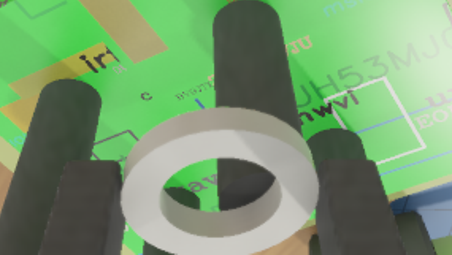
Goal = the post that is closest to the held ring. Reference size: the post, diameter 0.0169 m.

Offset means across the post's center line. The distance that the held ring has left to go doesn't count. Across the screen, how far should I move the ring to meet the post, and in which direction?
7.7 mm to the right

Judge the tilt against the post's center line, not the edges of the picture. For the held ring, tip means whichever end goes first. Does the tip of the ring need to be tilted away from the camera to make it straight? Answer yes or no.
no

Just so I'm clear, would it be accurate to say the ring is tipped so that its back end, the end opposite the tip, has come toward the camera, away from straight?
Yes

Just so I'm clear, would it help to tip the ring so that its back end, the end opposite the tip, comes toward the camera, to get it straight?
No

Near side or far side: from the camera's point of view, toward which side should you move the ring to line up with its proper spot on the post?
Far side

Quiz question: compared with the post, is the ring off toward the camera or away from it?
Toward it

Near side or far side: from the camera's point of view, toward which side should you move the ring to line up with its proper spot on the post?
Far side

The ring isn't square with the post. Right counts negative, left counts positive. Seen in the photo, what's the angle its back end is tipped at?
-3°
